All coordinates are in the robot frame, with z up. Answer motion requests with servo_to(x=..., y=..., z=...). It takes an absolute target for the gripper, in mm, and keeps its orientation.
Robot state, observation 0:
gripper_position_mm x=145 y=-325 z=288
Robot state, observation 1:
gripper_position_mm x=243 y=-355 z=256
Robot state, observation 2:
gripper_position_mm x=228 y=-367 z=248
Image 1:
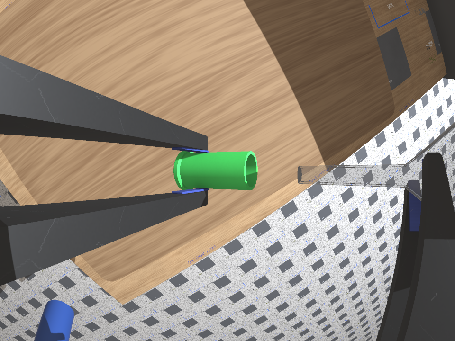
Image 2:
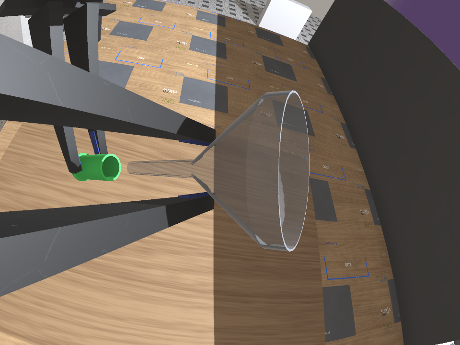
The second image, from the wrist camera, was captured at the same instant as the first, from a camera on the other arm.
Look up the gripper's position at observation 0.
x=145 y=-325 z=288
